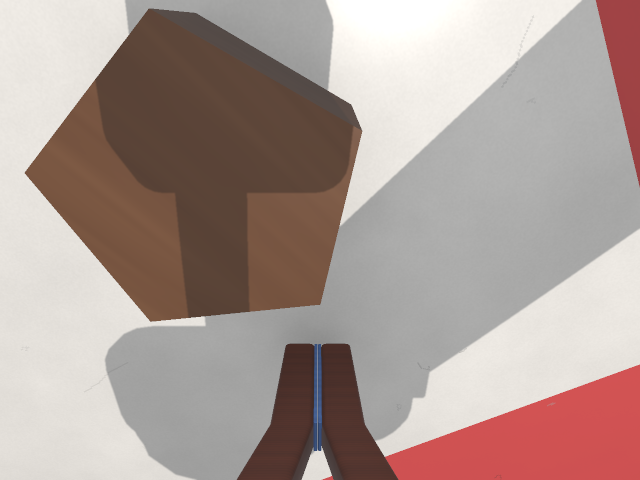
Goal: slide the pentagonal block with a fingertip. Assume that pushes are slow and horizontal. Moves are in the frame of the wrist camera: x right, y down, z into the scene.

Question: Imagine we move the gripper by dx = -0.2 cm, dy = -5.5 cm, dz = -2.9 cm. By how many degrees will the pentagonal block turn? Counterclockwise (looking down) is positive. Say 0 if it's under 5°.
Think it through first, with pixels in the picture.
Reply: The push goes from [317, 357] to [309, 184].
In the picture, it goes mostly up.
The center of mass is at [219, 180]. Projected to the push's height, it's at [225, 171].
The push's line passes right of the center of mass.
Pushing up, right of the center of mass, turns it counterclockwise.
Answer: 23

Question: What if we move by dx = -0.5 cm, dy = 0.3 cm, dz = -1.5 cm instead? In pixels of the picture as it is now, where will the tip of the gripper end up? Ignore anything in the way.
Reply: [300, 382]
